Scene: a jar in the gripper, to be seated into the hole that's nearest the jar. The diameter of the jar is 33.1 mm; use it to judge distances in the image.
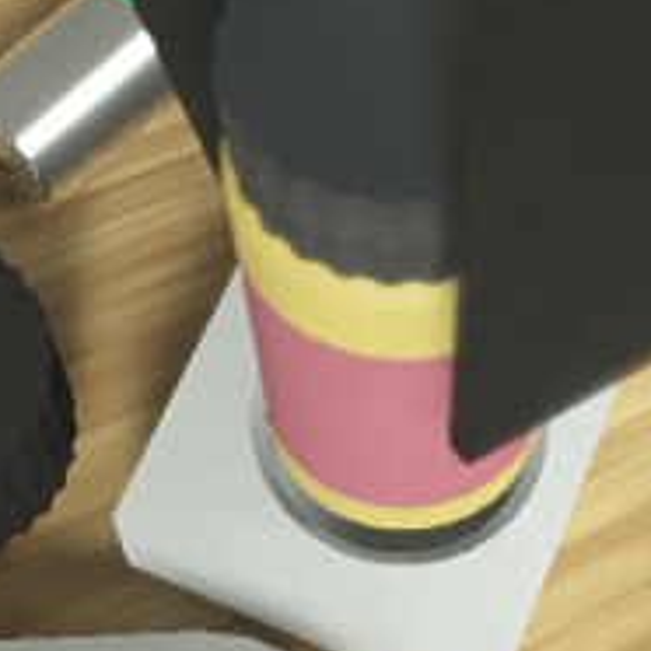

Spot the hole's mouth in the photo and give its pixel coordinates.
(400, 418)
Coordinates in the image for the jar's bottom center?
(403, 409)
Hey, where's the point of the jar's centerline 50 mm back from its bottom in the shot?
(405, 167)
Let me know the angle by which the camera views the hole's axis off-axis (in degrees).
19°
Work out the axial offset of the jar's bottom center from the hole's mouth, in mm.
9 mm
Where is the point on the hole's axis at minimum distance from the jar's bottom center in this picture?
(408, 394)
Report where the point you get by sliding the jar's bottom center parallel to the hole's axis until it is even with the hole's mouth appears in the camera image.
(395, 432)
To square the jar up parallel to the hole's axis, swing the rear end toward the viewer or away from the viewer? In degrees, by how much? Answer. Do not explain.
toward, 6°
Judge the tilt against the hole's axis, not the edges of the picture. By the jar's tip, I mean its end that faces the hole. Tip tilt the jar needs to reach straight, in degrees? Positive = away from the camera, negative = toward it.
+6°
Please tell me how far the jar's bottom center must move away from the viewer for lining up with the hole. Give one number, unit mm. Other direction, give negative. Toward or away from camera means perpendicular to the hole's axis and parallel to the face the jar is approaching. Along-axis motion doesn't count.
2
